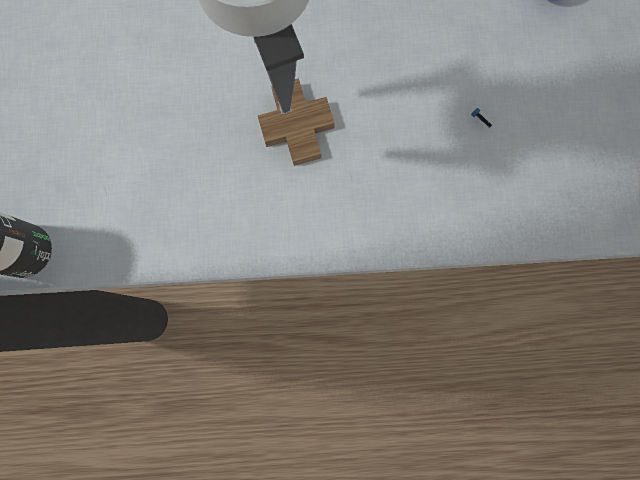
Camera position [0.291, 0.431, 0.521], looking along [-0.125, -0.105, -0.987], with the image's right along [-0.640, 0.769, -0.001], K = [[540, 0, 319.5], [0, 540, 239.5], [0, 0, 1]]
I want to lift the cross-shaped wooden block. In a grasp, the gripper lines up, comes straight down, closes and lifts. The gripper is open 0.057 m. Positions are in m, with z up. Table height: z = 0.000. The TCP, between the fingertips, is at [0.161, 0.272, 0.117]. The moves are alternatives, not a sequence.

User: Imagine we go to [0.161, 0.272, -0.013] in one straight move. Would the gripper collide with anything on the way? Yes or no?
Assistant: Yes

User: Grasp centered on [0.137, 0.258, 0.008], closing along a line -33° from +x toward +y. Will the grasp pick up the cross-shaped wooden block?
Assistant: Yes.

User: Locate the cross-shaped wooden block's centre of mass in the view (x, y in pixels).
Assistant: [296, 122]

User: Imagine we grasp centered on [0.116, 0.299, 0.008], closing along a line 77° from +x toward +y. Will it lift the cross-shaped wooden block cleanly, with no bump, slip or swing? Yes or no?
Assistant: No

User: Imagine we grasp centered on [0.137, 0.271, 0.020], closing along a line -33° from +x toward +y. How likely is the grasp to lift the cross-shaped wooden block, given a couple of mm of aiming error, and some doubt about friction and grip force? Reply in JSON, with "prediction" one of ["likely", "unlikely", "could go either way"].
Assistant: {"prediction": "unlikely"}

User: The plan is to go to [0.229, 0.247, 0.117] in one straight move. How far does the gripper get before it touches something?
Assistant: All the way
